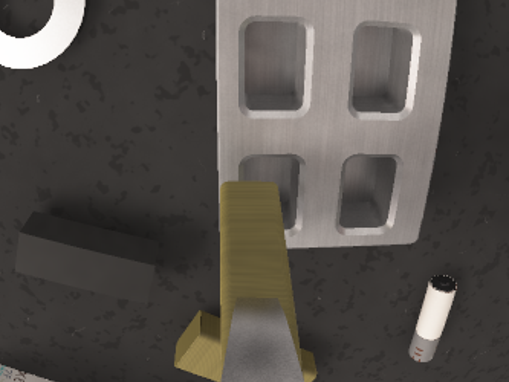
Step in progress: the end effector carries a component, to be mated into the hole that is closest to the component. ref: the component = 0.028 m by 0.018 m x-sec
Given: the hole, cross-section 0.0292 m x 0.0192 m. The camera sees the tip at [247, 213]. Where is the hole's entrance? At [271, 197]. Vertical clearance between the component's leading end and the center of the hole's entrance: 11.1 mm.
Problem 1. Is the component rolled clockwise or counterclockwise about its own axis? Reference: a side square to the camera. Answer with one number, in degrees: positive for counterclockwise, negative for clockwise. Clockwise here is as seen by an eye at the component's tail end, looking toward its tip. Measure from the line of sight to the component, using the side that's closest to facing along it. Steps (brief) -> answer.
Across its tip, its midline runs from [220, 213] to [275, 213]
Square to the camera, that would run from [220, 215] to [275, 211]
So it's rolled about 5° clockwise
Answer: -5
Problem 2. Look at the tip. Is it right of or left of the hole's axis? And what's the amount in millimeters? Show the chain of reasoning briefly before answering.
Tip at [247, 213], hole at [271, 197]
Gap along the axis ≈ 11.1 mm
Pushed straight in, it lands at [246, 197]
Its miss has a component of 25.0 px left
Scale that way ≈ 2.87 px/mm
Offset = 25.0 / 2.87 = 8.7 mm
Answer: Left, 8.7 mm
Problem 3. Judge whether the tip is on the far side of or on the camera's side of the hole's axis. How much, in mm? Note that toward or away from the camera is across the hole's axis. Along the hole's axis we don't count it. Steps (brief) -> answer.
Tip at [247, 213], hole at [271, 197]
Gap along the axis ≈ 11.1 mm
Pushed straight in, it lands at [246, 197]
Its miss has a component of 3.8 px towards the camera
Scale that way ≈ 2.52 px/mm
Offset = 3.8 / 2.52 = 1.5 mm
Answer: Camera's side, 1.5 mm
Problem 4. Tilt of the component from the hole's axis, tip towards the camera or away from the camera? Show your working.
Tip at [247, 213]
30 mm back along its center line: [252, 287]
If it were straight, that would be at [252, 269]
The difference has a component of 20.3 px away from the camera
At about 2.81 px/mm, that's 20.3 / 2.81 = 7.2 mm
Its tail end leans asin(7.2 / 30) = 14° that way, so its tip points towards the camera
Answer: Towards
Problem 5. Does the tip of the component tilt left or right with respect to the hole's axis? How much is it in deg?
Right, 2°
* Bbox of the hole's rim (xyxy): [243, 159, 301, 233]
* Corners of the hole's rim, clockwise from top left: [244, 159], [301, 159], [296, 232], [243, 233]
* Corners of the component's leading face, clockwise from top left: [220, 180], [278, 181], [271, 242], [219, 242]
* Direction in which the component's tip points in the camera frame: [-0.05, -0.67, 0.74]
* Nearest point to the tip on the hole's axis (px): [274, 213]
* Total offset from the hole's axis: 8.8 mm
